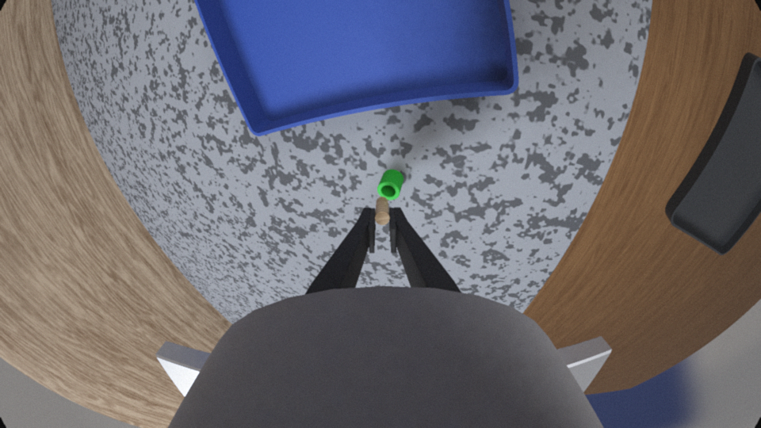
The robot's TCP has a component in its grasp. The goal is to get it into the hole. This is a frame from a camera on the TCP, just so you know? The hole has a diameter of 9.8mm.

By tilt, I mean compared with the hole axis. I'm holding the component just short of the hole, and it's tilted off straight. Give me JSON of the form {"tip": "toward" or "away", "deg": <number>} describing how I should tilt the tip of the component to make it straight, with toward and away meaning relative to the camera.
{"tip": "toward", "deg": 27.5}
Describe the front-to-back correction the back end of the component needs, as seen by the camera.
Leaning away from the camera
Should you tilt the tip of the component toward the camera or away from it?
toward
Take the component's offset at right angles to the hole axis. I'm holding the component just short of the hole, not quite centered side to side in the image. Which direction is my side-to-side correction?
Rightward.
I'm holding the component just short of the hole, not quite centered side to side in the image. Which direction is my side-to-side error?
Leftward.
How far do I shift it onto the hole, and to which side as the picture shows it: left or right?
1.3 mm to the right
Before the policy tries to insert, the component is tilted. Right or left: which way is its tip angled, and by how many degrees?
Left, 6.1 degrees
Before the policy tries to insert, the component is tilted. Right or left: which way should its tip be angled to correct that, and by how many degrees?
Right, 6.1 degrees
